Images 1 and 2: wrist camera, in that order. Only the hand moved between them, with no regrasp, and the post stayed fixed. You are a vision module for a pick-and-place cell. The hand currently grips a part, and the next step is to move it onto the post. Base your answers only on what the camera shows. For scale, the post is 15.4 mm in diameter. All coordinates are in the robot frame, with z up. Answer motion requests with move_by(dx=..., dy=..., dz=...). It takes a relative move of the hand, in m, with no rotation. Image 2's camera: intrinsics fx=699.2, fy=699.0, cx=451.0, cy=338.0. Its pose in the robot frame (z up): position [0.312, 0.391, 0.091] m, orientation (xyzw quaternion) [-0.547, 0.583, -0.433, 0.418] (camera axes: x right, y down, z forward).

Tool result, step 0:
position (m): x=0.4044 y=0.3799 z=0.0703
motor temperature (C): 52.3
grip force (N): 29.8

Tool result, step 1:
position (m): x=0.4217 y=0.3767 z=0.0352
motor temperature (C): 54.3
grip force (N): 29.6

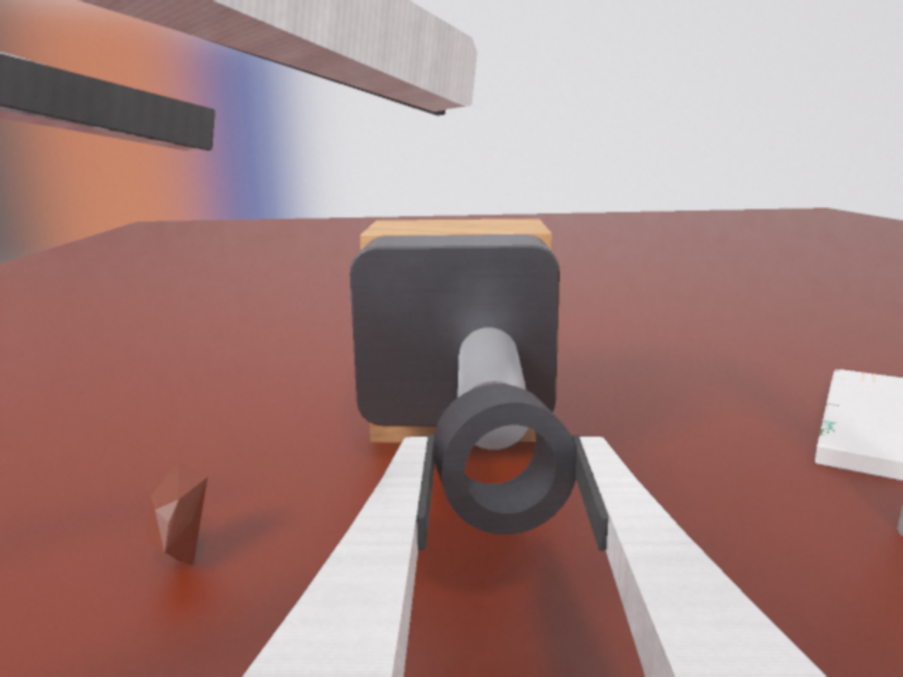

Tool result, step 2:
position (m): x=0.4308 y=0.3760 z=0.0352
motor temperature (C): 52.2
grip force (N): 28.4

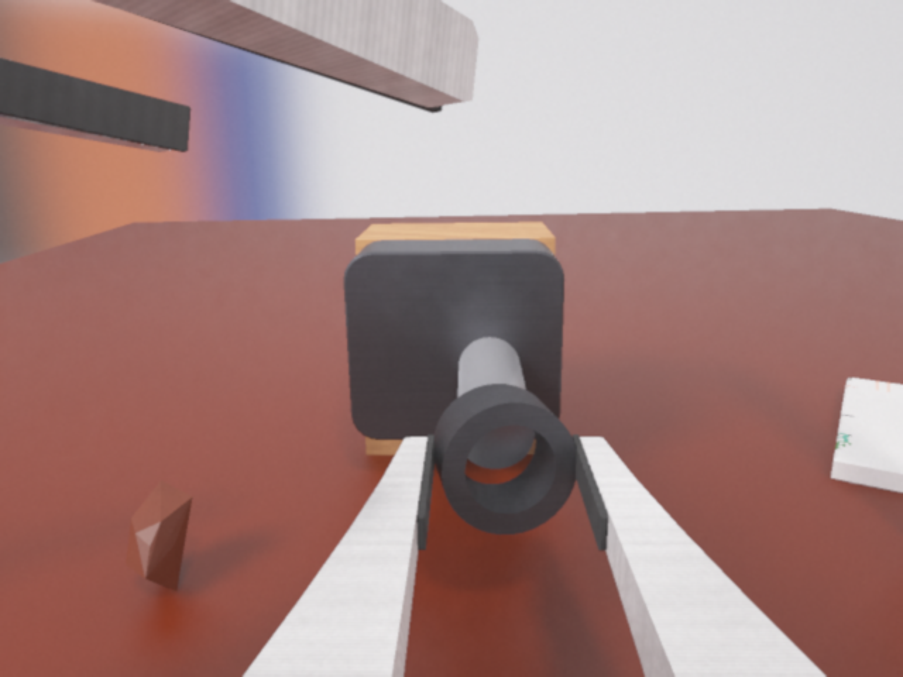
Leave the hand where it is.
move_by(dx=0.0000, dy=0.0000, dz=0.0000)
